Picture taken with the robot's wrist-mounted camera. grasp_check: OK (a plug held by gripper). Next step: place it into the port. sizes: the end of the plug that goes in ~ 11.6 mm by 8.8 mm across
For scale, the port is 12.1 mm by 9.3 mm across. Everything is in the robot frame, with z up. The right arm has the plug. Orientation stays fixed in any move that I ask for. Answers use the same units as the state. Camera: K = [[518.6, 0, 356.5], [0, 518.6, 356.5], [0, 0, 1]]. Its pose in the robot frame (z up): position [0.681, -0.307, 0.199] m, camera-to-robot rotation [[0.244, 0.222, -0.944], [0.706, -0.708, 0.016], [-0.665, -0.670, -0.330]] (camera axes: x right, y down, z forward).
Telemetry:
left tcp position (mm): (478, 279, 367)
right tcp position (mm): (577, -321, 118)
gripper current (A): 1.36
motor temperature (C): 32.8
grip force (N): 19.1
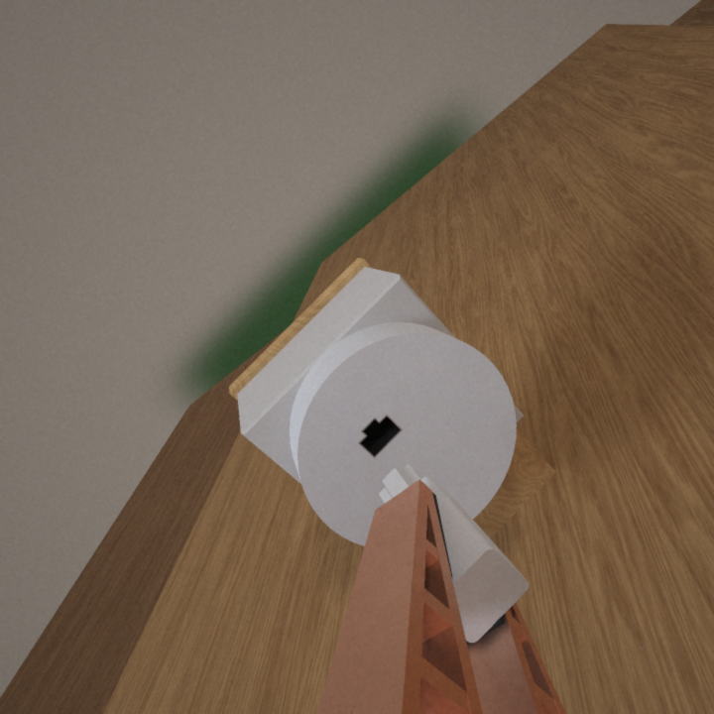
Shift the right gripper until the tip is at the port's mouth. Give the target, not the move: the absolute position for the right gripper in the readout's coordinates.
(554, -317, 121)

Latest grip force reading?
19.1 N
